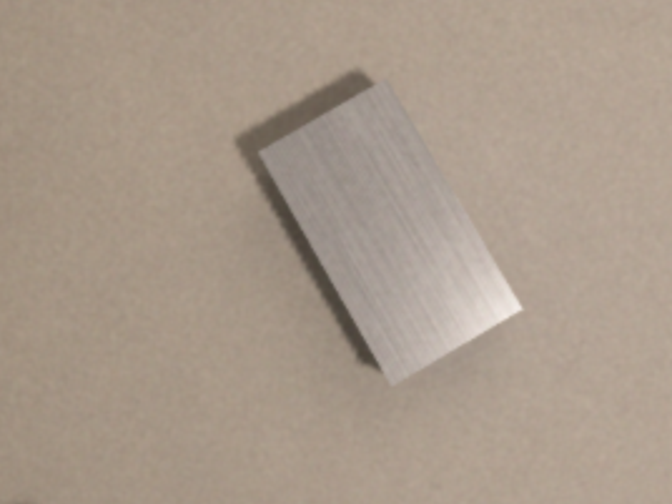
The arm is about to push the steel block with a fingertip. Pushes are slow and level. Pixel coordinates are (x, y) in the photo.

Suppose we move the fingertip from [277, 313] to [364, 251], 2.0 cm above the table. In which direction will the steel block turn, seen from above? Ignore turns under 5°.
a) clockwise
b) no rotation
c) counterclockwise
b
